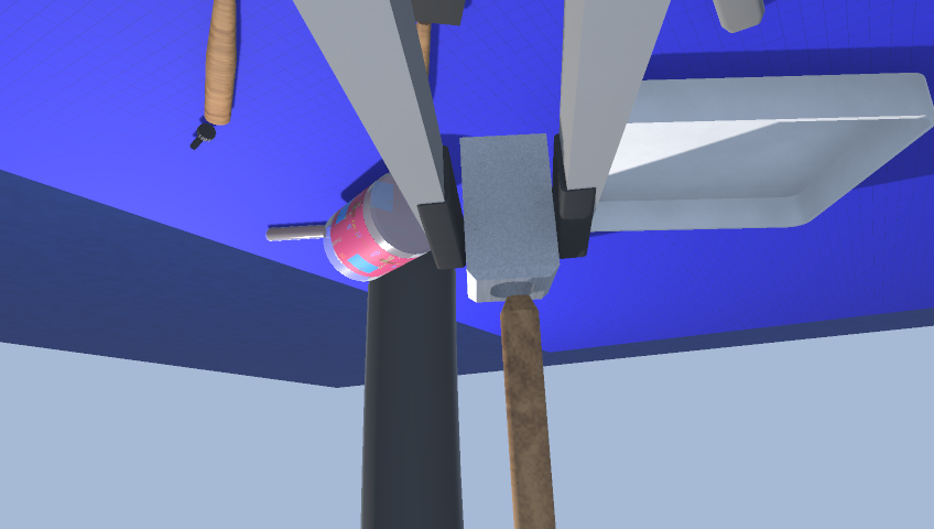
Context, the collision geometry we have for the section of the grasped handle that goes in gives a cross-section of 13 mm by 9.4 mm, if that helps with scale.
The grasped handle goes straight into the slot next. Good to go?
Not yet. Tilt the grasped handle's tail end 7° toward the viewer, pivoting on its leading end. Move the grasped handle 1.1 mm to the left and 2.0 mm toward the viewer. Then guide it straight in.
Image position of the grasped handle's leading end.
(518, 296)
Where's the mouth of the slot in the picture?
(512, 290)
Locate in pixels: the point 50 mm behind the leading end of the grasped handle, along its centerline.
(533, 509)
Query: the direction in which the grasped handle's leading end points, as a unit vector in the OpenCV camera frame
[-0.06, -0.98, 0.19]
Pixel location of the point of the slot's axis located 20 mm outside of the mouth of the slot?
(519, 371)
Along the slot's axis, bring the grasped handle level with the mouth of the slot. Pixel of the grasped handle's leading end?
(517, 291)
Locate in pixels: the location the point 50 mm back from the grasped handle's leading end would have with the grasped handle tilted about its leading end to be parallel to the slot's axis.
(535, 513)
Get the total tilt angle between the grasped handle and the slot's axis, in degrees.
8°
